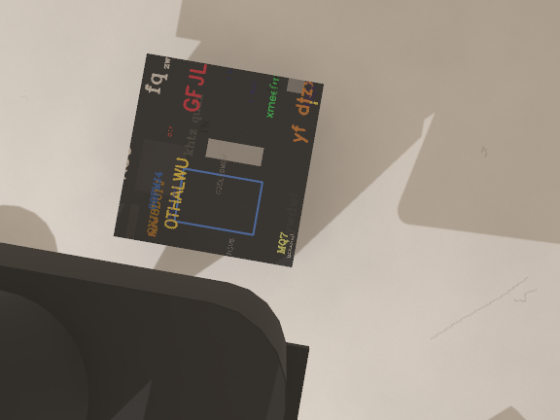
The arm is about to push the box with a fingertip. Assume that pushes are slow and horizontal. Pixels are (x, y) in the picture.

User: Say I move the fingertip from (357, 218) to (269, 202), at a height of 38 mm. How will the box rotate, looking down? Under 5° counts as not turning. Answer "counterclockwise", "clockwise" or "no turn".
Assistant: clockwise
